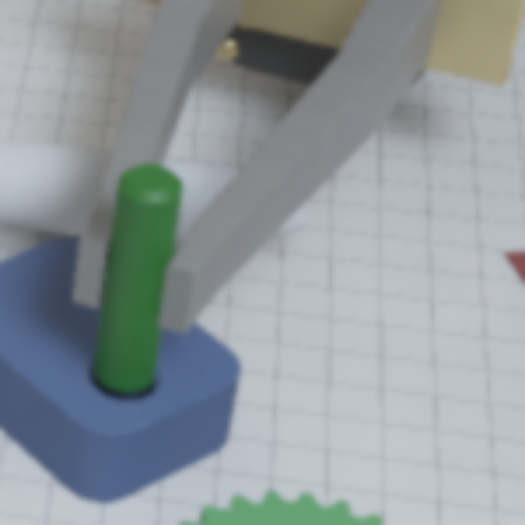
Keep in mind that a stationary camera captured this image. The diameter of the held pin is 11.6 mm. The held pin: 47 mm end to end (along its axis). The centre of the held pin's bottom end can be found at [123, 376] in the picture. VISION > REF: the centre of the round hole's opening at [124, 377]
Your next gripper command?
It's lined up and straight, so guide it straight in.

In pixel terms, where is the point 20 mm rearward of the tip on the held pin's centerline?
[135, 295]

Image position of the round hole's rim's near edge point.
[121, 397]

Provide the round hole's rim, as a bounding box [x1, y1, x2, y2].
[92, 356, 155, 397]

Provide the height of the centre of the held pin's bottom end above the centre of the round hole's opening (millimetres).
0.2

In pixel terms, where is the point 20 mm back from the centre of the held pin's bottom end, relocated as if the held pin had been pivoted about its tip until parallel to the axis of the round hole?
[135, 296]

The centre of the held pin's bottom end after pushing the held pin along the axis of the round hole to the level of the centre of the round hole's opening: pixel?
[123, 377]
